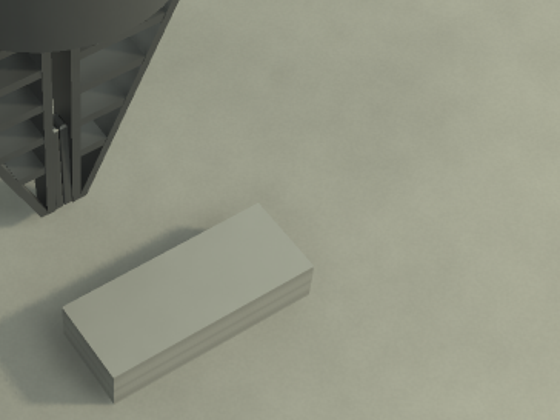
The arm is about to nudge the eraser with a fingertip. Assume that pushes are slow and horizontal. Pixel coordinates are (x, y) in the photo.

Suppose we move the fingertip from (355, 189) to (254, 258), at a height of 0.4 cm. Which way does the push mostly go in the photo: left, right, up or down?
left

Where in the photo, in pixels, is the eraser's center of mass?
(188, 300)

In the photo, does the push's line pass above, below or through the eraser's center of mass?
Through it

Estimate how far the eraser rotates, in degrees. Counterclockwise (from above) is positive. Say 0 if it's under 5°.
0
